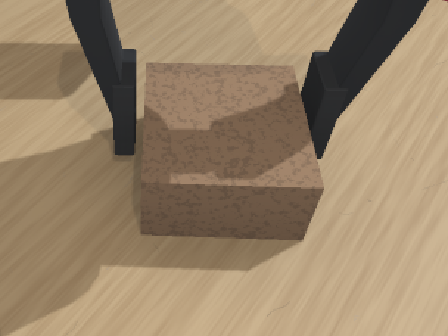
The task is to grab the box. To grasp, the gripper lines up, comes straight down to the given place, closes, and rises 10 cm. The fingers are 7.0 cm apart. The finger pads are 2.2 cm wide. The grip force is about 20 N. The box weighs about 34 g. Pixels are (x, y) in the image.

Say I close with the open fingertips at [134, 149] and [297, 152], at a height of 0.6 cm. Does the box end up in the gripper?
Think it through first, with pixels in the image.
Way in: clear.
The fingers overlap it by 2.5 cm from their tips.
Width at the pads: 6.2 cm
Once gripped, the pads press on it head-on.
Weight: about 34 g
Center of mass: [220, 146], 0.7 cm horizontally from the middle of where it's gripped
The pads can hold that.
Answer: Yes
